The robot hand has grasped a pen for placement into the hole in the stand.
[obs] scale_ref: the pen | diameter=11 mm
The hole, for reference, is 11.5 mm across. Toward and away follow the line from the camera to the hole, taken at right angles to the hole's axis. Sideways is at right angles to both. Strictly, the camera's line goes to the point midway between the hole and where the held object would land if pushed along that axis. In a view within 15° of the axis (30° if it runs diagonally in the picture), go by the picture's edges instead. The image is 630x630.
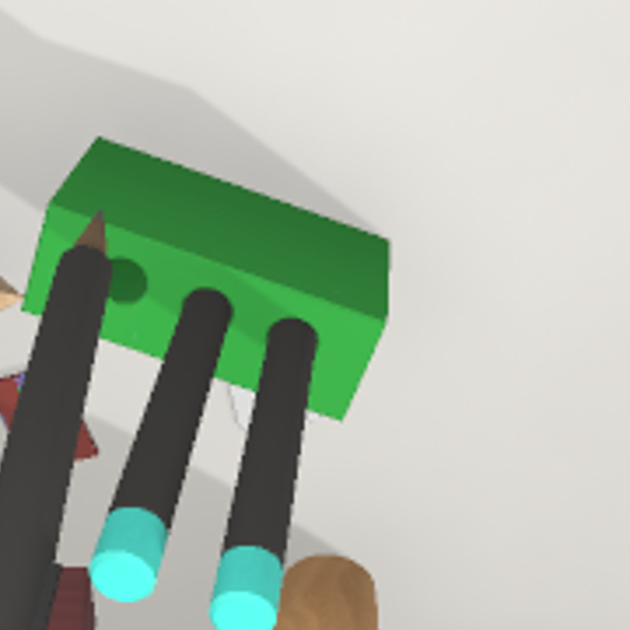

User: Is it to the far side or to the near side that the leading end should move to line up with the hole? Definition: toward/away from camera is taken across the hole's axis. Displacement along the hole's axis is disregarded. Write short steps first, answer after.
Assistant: Leading end at [100, 211], hole at [122, 281]
Gap along the axis ≈ 7.6 mm
Pushed straight in, it lands at [109, 198]
Its miss has a component of 66.7 px to the near side
Scale that way ≈ 3.99 px/mm
Offset = 66.7 / 3.99 = 16.7 mm
Answer: far side
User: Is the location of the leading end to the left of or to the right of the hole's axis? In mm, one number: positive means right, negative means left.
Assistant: -11.6
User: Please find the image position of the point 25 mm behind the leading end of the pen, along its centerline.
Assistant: [84, 272]
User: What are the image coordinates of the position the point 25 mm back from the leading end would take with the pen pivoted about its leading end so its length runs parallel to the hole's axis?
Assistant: [69, 263]
